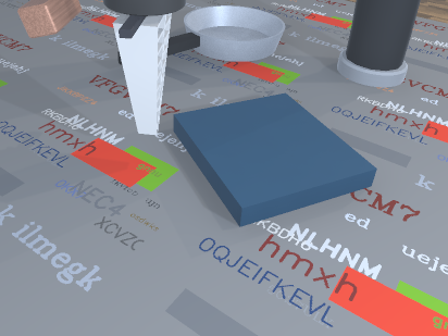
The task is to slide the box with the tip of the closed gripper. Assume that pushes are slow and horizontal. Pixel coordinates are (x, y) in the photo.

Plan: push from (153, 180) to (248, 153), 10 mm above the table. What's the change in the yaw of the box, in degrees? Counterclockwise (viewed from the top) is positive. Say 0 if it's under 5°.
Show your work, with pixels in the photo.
In the photo, it goes mostly right.
The center of mass is at (266, 148).
The push's line passes through the center of mass.
Pushing right, through the center of mass, slides it with almost no turn.
Answer: 0
